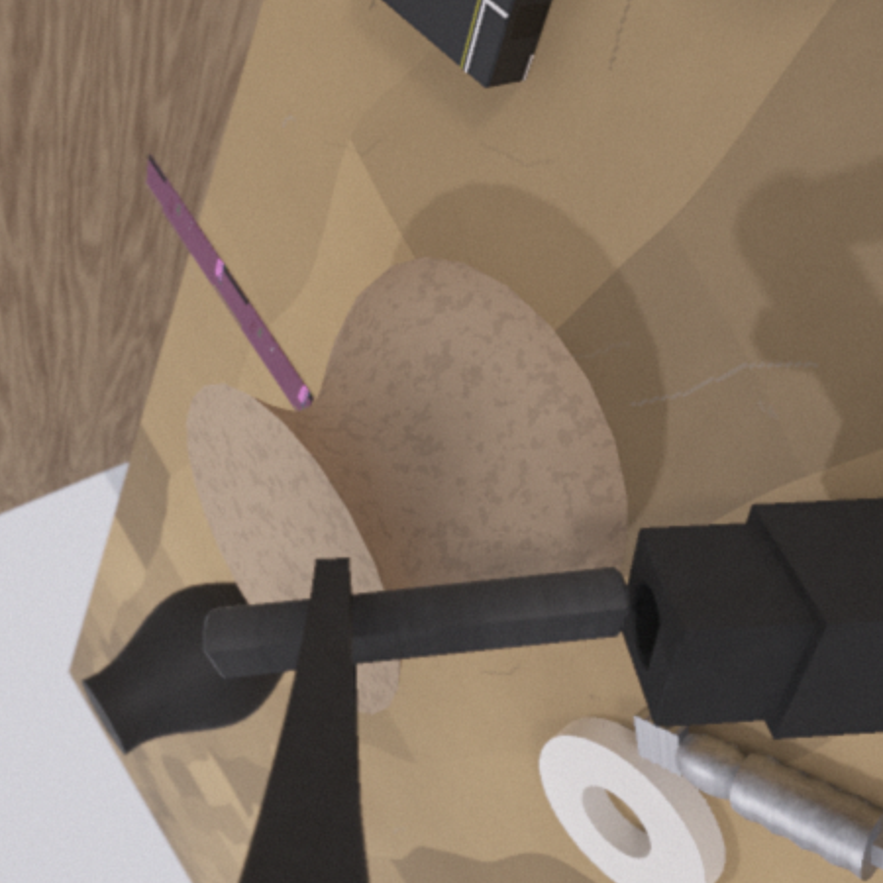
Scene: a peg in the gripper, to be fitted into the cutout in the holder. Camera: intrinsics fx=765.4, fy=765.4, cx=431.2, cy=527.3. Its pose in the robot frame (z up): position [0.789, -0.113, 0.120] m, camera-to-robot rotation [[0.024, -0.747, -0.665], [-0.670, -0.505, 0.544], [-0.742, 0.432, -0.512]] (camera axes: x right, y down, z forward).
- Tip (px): (622, 603)
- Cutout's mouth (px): (645, 626)
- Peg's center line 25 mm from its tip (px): (459, 620)
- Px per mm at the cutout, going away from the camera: 2.1
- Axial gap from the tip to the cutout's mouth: 2.8 mm
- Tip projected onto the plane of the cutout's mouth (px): (640, 602)

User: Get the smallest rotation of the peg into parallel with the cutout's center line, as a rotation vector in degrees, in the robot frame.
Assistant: [0, 3, -2]

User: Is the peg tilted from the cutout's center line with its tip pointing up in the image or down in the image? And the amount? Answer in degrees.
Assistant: 2.8 deg up

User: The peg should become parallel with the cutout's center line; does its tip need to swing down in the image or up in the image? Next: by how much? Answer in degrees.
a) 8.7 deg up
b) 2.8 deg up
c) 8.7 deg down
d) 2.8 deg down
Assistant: d

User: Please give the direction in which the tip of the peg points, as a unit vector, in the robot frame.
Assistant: [0.09, -0.61, -0.79]

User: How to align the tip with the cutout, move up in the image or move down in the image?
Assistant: Down

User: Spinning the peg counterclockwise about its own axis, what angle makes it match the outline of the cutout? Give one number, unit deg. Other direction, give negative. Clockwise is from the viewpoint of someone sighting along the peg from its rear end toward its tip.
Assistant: +16.1

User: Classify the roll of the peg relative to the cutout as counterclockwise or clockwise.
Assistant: Clockwise

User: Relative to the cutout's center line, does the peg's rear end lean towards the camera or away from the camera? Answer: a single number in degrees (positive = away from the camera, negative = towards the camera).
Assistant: +2.6

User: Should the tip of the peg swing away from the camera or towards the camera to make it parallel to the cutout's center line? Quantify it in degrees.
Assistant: 2.6 deg away
